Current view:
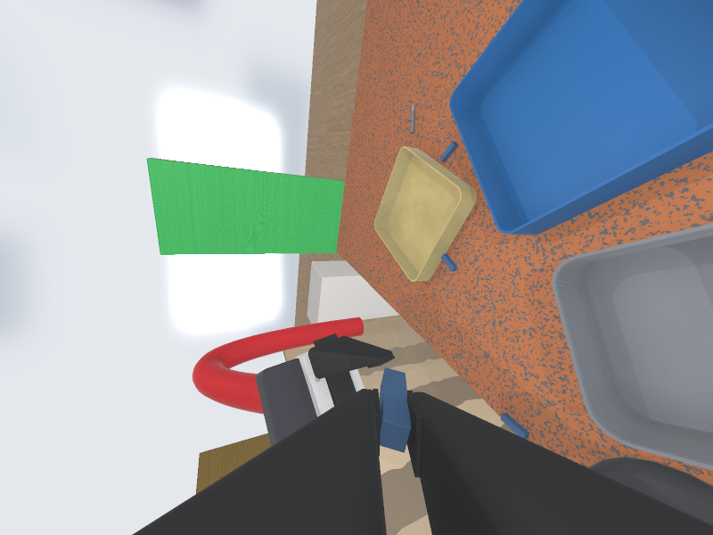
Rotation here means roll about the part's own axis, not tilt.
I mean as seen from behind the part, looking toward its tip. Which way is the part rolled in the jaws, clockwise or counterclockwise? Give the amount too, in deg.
clockwise, 11°
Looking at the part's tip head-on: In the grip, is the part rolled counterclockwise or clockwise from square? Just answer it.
counterclockwise
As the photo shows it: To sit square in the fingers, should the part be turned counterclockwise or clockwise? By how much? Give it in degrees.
counterclockwise, 11°
